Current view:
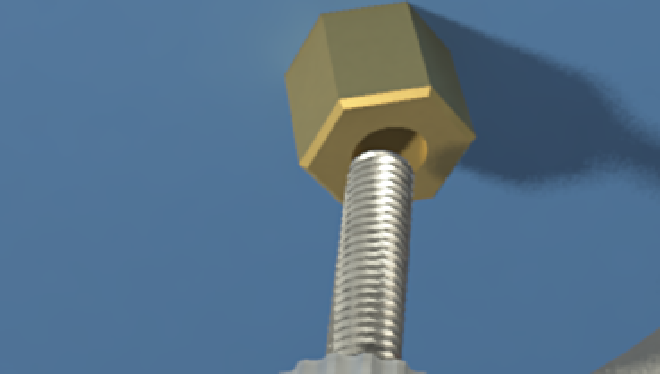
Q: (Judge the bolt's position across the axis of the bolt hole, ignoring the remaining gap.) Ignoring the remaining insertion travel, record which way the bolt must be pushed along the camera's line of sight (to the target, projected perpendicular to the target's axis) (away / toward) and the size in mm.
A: Away, 2.4 mm

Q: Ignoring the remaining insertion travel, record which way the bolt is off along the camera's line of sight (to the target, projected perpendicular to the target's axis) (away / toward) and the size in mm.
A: Toward, 2.4 mm

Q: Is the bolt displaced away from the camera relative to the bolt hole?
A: No

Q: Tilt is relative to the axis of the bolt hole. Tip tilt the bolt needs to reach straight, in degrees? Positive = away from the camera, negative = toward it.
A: -2.5°

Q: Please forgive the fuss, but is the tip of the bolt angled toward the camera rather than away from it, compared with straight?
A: No

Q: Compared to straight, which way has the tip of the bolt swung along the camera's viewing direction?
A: Away from the camera

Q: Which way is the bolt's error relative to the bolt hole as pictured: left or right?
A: Left

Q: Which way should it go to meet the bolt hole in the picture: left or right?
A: Right

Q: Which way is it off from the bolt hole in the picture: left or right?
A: Left

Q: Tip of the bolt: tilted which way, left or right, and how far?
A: 12.9° to the right

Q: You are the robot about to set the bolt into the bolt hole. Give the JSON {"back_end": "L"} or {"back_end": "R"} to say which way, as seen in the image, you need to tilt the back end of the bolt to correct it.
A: {"back_end": "R"}

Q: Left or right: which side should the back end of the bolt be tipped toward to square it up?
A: Right
